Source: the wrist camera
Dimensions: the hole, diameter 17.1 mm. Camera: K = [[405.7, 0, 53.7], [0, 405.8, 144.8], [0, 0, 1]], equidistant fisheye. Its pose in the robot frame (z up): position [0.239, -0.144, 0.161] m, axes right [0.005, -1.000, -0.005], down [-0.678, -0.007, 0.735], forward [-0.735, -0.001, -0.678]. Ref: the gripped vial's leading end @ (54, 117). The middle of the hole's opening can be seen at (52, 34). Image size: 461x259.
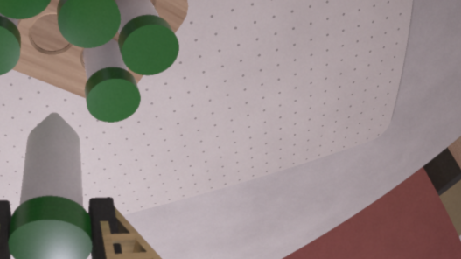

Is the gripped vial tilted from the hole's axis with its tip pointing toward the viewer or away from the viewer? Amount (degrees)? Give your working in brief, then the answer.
Tip at (54, 117)
50 mm back along its center line: (50, 233)
If it were straight, that would be at (60, 246)
The difference has a component of 12.5 px toward the viewer
At about 2.24 px/mm, that's 12.5 / 2.24 = 5.6 mm
Its tail end leans asin(5.6 / 50) = 6° that way, so its tip points away from the viewer
So: Away, 6°

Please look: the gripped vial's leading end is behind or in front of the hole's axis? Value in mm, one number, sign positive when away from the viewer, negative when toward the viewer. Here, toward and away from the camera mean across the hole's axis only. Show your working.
Tip at (54, 117), hole at (52, 34)
Gap along the axis ≈ 38.3 mm
Pushed straight in, it lands at (51, 57)
Its miss has a component of 23.4 px away from the viewer
Scale that way ≈ 2.16 px/mm
Offset = 23.4 / 2.16 = 10.8 mm
So: 10.8

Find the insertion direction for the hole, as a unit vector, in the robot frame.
[-0.07, 0.03, -1.00]

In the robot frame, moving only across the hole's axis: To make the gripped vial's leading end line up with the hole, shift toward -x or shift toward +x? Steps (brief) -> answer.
Move to the right ≈ 0.9 mm, along [0.05, -1.00, -0.04]
Move away from the viewer ≈ -10.8 mm, along [-1.00, -0.05, 0.07]
x: 0.9 × 0.05 + -10.8 × -1.0 = 10.8 mm
So: +x

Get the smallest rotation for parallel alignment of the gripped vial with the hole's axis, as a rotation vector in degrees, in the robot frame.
[3, -6, 0]

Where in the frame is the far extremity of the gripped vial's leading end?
(54, 122)

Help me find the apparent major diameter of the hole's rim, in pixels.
43 px

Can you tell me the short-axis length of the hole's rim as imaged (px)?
38 px

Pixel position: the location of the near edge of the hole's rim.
(51, 14)

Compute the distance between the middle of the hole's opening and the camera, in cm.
16.1 cm

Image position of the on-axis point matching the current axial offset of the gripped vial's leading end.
(55, 90)
